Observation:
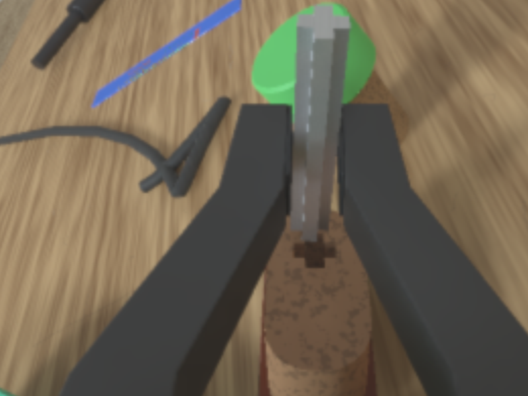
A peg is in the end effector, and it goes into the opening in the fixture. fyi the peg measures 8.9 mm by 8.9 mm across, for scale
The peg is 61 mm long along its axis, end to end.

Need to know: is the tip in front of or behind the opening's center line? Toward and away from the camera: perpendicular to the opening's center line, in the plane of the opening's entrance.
behind
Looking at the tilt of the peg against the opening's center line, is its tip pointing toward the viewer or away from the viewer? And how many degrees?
away, 6°
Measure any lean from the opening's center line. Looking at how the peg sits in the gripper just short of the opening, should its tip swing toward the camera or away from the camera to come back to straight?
Its tip should swing 6° toward the camera.
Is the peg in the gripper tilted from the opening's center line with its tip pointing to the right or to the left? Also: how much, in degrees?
left, 2°
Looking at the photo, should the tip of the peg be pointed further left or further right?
It should be pointed further right.
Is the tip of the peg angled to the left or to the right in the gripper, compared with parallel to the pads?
left
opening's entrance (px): (314, 250)
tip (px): (309, 224)
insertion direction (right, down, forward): [0.00, 0.79, 0.61]
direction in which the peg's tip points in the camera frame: [-0.04, 0.72, 0.69]
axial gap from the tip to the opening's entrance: 3.4 mm
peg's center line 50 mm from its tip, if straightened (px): (308, 48)
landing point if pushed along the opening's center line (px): (309, 233)
